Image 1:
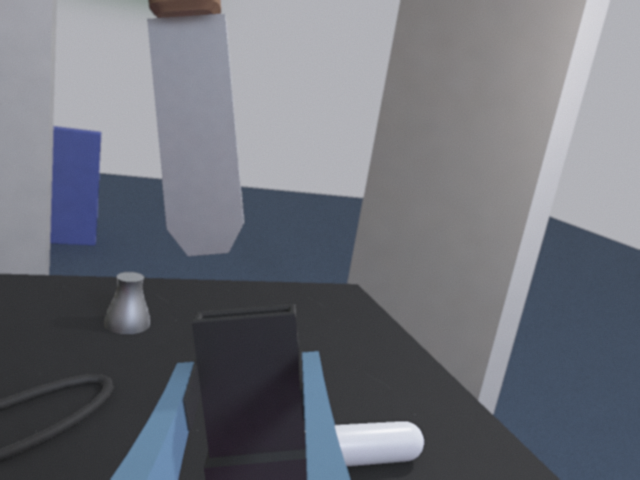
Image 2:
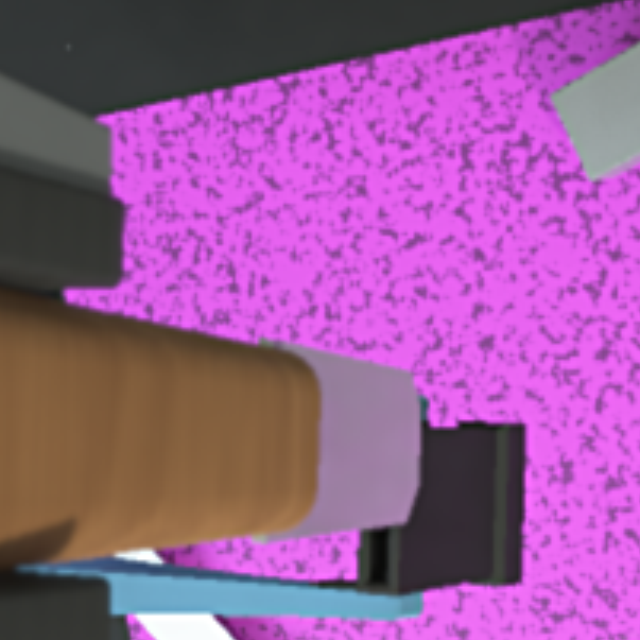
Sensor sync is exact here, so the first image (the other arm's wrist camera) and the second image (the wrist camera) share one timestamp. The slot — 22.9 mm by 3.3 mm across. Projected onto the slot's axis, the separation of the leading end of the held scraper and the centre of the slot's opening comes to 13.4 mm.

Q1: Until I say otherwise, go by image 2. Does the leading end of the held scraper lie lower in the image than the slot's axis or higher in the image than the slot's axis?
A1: Higher
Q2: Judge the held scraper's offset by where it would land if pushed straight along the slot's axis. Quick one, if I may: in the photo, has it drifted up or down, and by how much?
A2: Up, 9 mm
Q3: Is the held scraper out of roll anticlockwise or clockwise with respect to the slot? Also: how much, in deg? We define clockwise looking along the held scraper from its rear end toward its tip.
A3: 0°
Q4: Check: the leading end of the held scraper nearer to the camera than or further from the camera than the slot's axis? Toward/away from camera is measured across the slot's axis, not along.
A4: Nearer
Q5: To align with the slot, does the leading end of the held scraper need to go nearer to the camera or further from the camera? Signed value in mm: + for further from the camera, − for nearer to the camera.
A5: 13
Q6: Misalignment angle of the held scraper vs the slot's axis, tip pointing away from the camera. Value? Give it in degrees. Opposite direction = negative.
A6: 10
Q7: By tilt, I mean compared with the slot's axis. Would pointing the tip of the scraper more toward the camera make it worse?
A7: No
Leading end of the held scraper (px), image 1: (208, 254)
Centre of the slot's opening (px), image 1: (244, 312)
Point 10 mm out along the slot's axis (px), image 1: (241, 276)
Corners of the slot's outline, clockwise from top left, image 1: (202, 313), (287, 306), (287, 310), (200, 317)
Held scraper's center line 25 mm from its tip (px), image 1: (200, 165)
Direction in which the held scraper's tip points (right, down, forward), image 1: [0.08, 1.00, 0.06]
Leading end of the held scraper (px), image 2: (417, 447)
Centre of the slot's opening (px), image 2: (378, 509)
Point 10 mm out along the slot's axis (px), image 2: (349, 511)
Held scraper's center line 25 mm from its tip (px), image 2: (369, 445)
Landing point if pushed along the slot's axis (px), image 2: (453, 447)
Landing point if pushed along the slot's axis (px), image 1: (213, 299)
